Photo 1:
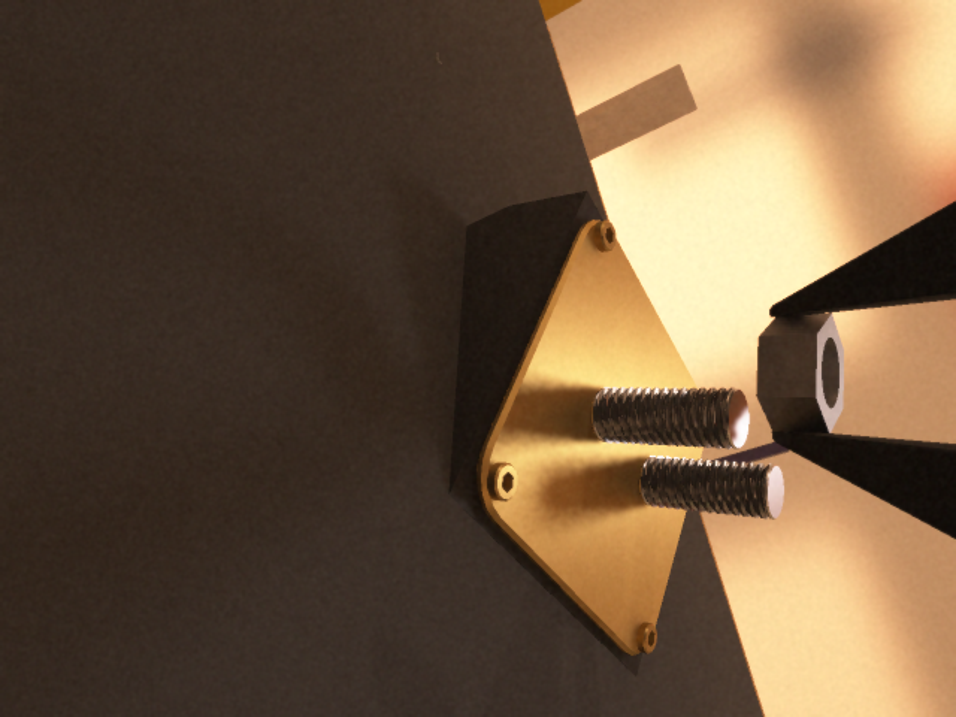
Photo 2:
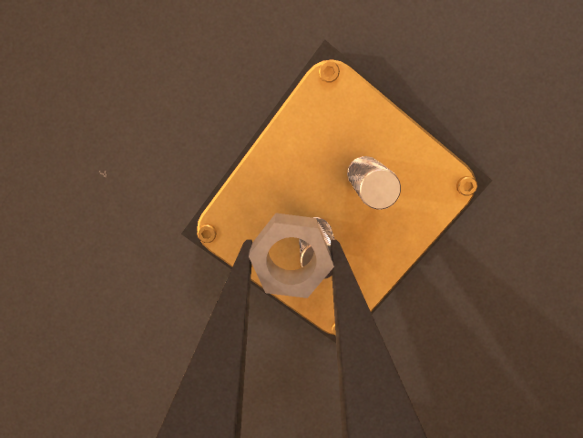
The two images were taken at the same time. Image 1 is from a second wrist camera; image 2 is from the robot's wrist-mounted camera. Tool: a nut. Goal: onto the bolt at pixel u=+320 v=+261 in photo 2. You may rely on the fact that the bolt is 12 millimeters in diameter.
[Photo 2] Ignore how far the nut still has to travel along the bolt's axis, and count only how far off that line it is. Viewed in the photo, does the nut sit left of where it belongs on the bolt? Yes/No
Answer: Yes
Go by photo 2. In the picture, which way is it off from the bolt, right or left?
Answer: left
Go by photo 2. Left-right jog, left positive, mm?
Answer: -7.9 mm
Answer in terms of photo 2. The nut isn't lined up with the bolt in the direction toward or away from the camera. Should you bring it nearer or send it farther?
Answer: Farther
